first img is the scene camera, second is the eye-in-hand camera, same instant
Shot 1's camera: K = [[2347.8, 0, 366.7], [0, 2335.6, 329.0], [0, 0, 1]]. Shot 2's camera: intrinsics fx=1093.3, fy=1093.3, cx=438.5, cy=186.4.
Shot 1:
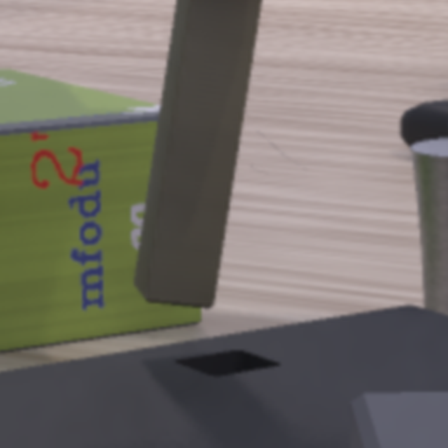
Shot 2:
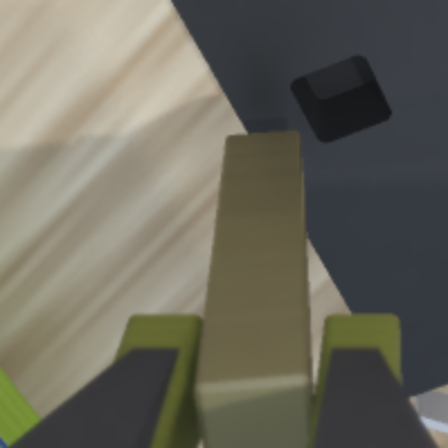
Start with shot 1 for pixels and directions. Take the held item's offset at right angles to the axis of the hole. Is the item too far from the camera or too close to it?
Too far from the camera, by 7.7 mm.

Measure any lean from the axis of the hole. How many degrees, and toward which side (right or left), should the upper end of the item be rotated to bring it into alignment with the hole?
10° to the left

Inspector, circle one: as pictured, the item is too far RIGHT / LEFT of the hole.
Left

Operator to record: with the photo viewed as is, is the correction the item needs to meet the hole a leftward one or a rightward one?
Rightward
